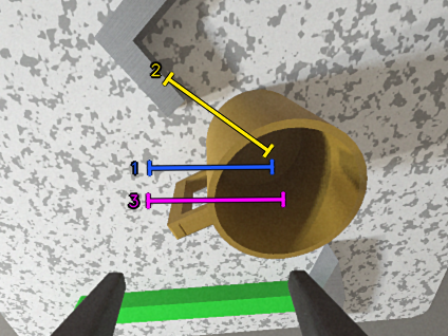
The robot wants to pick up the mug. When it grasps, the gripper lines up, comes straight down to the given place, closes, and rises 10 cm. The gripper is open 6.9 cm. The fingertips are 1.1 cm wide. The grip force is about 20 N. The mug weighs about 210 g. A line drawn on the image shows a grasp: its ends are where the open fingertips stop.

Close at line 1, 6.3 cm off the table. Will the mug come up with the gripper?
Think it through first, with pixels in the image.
Open fingertips: (149, 168) and (272, 166)
Way in: clear.
The fingers overlap it by 2.8 cm from their tips.
Width at the pads: 0.5 cm
Once gripped, the pads press on it head-on.
Weight: about 210 g
Center of mass: (255, 165), 3.1 cm horizontally from the middle of where it's gripped
The pads can hold that.
Answer: Yes.
